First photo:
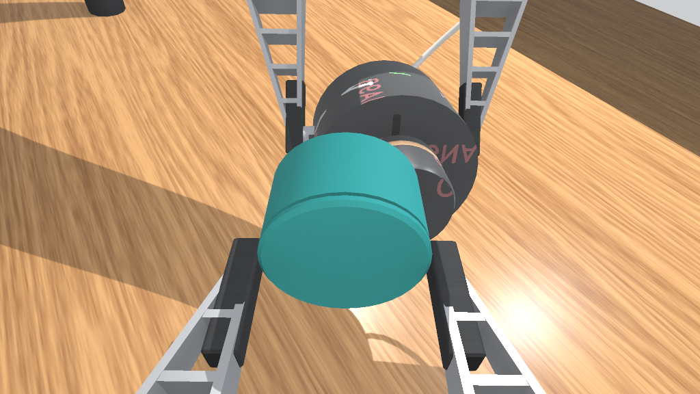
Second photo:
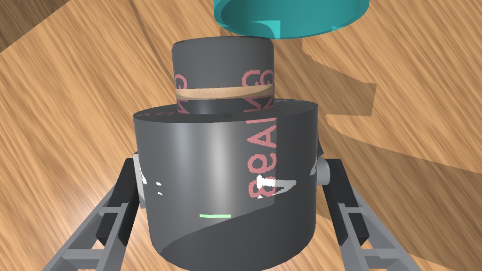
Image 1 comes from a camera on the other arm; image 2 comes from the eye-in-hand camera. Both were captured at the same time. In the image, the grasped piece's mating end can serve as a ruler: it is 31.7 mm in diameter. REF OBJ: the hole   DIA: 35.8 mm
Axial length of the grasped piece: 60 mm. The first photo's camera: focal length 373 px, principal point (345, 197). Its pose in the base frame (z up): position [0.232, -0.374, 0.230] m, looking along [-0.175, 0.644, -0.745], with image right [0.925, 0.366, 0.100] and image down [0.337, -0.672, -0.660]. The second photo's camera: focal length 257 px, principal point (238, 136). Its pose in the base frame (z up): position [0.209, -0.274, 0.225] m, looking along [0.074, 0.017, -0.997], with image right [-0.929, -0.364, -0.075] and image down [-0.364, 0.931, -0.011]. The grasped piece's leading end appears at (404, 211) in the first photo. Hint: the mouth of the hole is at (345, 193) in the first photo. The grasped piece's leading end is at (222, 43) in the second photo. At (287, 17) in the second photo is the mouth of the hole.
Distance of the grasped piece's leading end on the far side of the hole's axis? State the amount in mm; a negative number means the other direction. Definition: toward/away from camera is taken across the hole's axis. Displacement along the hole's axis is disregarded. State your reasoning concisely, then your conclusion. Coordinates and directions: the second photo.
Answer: The second photo: leading end at (222, 43), hole at (287, 17)
The first photo: leading end at (404, 211), hole at (345, 193)
Let g be the gap along the axis, d the offset away from the second photo's camera, and s the offset to the right in the second photo
s ≈ -18.6 mm
In the second photo it looks 6.4 mm out along the axis: 0.94 g + 0.35 d + 0.04 s = 6.4
In the first photo it looks -5.2 mm out along the axis: 0.68 g - 0.73 d + 0.05 s = -5.2
Solving: g = 4.0 mm, d = 9.6 mm
So: 9.6
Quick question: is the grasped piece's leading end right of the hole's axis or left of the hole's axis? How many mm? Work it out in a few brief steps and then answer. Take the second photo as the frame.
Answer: Leading end at (222, 43), hole at (287, 17)
Gap along the axis ≈ 4.1 mm
Pushed straight in, it lands at (222, 30)
Its miss has a component of 64.0 px left
Scale that way ≈ 3.44 px/mm
Offset = 64.0 / 3.44 = 18.6 mm
So: left, 18.6 mm
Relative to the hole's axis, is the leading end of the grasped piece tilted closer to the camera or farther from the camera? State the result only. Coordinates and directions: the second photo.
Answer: closer
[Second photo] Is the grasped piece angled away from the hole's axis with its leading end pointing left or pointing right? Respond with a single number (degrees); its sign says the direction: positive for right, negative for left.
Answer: -3
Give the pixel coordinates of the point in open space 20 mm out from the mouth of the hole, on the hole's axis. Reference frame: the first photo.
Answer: (346, 149)
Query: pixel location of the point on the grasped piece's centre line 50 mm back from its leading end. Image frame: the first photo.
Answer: (382, 139)
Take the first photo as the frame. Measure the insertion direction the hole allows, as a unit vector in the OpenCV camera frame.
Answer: [-0.01, 0.69, -0.72]
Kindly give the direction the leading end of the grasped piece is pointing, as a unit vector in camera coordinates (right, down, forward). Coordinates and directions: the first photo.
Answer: [0.05, 0.57, -0.82]
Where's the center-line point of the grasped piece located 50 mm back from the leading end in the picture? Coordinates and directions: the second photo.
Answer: (231, 191)
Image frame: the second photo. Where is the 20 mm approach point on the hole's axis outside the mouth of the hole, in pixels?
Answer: (285, 91)
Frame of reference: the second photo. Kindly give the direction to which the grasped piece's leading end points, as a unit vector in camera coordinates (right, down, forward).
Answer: [-0.05, -0.97, -0.23]
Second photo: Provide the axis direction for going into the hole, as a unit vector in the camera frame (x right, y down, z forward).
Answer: [0.01, -1.00, -0.07]
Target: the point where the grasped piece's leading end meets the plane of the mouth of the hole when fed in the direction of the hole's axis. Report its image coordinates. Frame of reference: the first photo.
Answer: (406, 221)
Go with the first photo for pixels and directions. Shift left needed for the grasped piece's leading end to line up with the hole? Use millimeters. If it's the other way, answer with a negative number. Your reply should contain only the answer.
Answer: 16.5
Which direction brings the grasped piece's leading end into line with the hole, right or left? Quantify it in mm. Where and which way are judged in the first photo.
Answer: left, 16.5 mm
